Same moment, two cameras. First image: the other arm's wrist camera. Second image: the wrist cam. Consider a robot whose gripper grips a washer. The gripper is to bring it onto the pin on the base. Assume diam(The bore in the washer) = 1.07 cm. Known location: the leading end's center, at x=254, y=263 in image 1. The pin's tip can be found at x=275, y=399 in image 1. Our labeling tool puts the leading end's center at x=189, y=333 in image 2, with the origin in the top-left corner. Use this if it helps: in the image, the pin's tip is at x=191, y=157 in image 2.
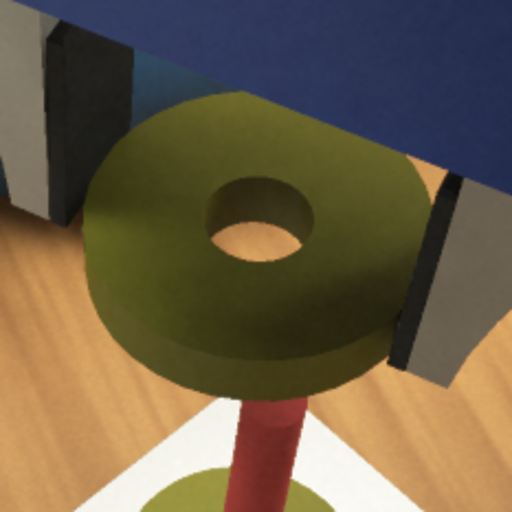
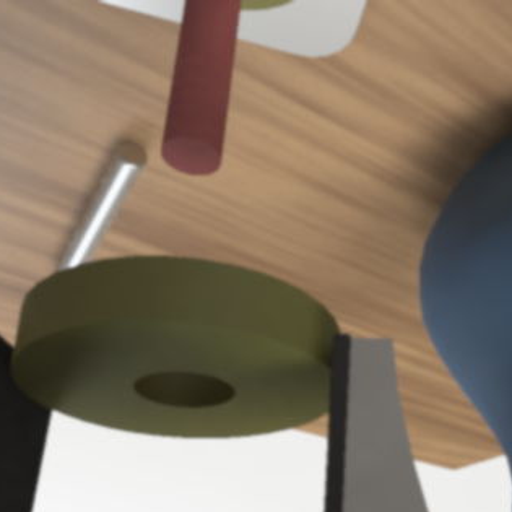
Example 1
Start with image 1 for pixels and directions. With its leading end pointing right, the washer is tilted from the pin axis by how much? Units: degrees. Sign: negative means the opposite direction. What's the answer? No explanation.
2

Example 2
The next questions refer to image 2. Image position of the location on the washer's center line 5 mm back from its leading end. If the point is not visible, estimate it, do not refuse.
x=186, y=374

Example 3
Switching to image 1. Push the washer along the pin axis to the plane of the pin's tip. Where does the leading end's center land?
x=232, y=407

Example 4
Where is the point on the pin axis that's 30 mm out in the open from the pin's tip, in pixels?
x=306, y=235

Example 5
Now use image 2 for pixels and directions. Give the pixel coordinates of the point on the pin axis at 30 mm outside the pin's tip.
x=160, y=371

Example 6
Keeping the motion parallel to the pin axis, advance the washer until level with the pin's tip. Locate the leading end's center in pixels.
x=214, y=140

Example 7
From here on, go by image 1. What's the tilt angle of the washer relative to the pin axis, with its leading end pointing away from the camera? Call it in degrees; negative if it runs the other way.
-1

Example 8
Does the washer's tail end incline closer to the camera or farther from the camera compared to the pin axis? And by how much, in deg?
Farther, 1 degree

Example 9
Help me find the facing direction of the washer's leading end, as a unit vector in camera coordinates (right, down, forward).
[0.02, 0.55, 0.83]

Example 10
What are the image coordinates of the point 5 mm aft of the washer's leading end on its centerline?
x=257, y=230

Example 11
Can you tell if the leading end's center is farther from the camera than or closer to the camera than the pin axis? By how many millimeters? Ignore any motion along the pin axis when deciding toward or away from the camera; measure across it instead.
Closer, 2.0 mm

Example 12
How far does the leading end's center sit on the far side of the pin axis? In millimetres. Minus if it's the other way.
-2.0

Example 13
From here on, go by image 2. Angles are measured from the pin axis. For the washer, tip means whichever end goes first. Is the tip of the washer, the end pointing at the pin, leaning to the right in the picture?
No

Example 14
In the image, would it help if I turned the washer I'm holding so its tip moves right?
Yes

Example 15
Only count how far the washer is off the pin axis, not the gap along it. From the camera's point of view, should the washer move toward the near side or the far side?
Toward the far side.
